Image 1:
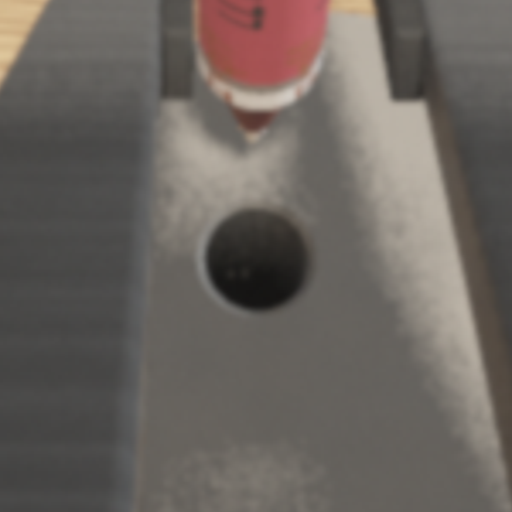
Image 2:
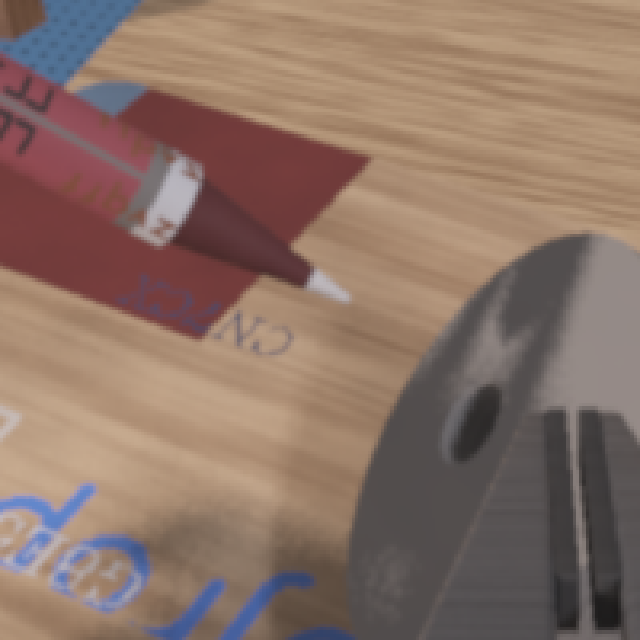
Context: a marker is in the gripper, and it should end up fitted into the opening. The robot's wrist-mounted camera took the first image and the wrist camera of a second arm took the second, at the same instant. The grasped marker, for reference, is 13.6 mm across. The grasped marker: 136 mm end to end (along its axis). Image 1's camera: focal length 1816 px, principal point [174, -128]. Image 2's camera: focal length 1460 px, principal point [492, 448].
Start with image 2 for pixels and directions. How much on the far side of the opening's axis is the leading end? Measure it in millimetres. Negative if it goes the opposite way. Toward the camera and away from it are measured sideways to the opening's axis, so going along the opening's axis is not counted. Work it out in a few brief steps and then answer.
Image 2: leading end at [347, 299], opening at [470, 420]
Image 1: leading end at [252, 136], opening at [256, 257]
Let g be the gap along the axis, d the offset away from image 2's camera, and s the offset downward in image 2
s ≈ -7.8 mm
In image 2 it looks 26.3 mm out along the axis: 0.88 g + 0.47 d + 0.01 s = 26.3
In image 1 it looks -3.7 mm across the axis (right is positive): -0.99 d + 0.17 s = -3.7
Solving: g = 28.7 mm, d = 2.4 mm
So: 2.4

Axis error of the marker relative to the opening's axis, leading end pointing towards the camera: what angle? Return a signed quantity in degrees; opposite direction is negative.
2
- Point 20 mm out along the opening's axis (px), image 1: [265, 218]
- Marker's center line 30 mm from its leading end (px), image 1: [258, 51]
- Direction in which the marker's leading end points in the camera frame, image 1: [0.01, 0.44, 0.90]
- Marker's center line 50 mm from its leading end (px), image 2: [57, 139]
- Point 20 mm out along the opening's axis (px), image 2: [373, 369]
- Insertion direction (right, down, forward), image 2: [0.77, 0.40, 0.49]
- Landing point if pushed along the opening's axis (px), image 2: [486, 376]
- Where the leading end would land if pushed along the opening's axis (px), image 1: [241, 200]
